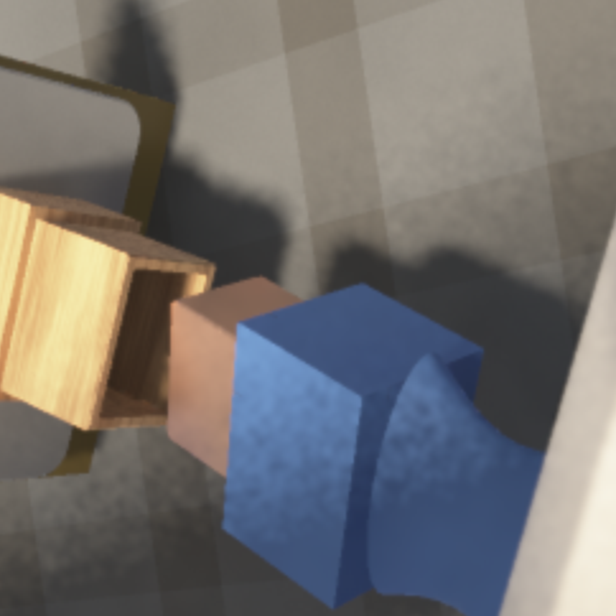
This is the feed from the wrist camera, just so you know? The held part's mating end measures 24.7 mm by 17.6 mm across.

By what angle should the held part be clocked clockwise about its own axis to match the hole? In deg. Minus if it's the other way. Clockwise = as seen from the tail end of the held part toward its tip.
19.7
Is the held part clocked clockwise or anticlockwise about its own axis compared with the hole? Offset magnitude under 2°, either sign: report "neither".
anticlockwise
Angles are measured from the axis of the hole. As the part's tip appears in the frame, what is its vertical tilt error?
Tip tilted up
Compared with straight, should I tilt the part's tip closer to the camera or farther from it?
Closer to the camera.
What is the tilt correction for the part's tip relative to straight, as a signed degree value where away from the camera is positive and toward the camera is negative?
-5.4°
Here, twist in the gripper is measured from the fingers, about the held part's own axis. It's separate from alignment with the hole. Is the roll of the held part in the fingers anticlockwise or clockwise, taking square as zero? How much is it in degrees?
19.1° anticlockwise
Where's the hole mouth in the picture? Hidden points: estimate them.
(154, 345)
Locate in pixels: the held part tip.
(211, 355)
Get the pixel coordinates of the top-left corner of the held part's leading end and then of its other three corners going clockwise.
(172, 300), (256, 276), (246, 403), (166, 433)
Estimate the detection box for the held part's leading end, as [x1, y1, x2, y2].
[166, 276, 256, 433]
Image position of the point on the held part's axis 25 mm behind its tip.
(319, 423)
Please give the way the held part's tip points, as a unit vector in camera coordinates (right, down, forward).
[-0.74, -0.45, 0.50]
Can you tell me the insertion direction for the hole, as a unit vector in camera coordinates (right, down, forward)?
[-0.84, -0.36, 0.42]
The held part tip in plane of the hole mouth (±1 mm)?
no
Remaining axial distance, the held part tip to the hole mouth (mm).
12.3 mm
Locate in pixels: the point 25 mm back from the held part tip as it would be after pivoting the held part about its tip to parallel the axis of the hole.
(336, 407)
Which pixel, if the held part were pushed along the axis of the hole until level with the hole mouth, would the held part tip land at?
(154, 331)
